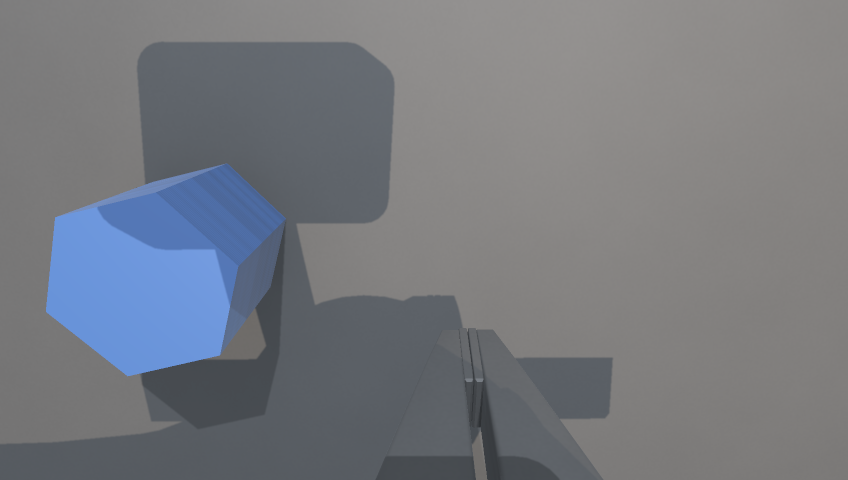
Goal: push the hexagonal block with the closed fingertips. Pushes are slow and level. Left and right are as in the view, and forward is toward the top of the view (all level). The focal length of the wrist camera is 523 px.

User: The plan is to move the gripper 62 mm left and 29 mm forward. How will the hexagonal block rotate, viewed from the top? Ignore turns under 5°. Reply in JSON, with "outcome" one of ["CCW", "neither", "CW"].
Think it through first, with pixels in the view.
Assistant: The push goes from [466, 350] to [160, 221].
In the view, it goes mostly left.
The center of mass is at [182, 258]. Projected to the push's height, it's at [167, 269].
The push's line passes above the center of mass.
Pushing left, above the center of mass, turns it counterclockwise.
Answer: {"outcome": "CCW"}

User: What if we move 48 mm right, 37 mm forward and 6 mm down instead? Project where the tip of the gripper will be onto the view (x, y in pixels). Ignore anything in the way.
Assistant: [695, 176]

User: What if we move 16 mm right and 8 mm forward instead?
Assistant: [542, 318]

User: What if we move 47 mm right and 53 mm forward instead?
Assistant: [720, 96]

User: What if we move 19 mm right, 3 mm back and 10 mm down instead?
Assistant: [542, 341]

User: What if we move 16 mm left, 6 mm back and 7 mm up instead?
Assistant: [393, 395]

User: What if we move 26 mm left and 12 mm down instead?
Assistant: [353, 327]
